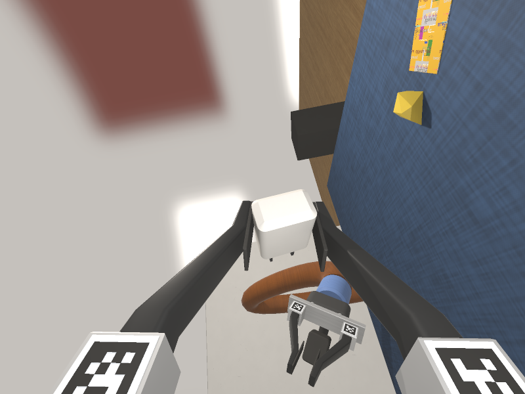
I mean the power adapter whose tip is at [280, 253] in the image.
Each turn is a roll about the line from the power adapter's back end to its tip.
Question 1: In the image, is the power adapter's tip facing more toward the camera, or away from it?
Away
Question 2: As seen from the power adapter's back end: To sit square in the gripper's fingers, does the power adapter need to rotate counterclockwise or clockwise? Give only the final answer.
Clockwise
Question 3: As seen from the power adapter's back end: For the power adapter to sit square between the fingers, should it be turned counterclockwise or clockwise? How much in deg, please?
Clockwise, 18°
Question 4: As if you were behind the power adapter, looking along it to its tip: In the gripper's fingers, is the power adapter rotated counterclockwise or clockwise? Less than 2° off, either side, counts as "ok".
Counterclockwise
